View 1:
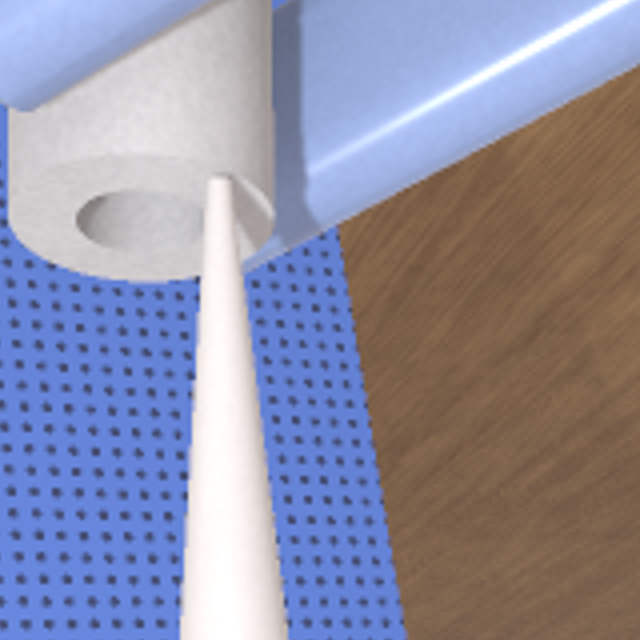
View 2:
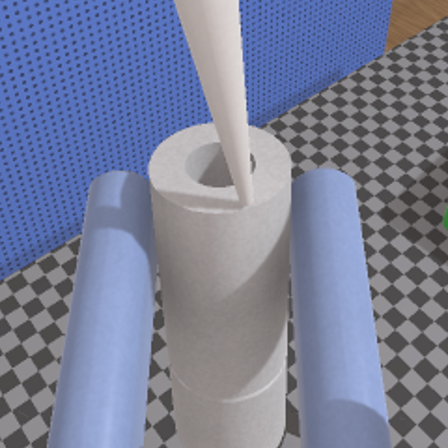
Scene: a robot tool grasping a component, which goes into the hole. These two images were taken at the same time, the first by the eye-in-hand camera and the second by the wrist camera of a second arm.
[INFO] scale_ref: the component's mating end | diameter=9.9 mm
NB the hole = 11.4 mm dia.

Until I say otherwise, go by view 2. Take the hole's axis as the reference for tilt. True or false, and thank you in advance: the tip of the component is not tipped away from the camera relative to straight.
True
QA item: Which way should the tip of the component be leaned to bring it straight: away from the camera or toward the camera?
The tip should be leaned 3° away from the camera.
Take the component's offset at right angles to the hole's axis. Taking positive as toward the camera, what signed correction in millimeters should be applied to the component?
-10.1 mm
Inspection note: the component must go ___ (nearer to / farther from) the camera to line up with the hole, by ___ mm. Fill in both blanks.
Farther from, 10.1 mm
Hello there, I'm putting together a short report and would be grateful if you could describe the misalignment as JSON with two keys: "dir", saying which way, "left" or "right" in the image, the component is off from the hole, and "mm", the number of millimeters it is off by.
{"dir": "right", "mm": 3.9}
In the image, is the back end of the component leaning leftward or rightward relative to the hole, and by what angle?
Leftward, 8°
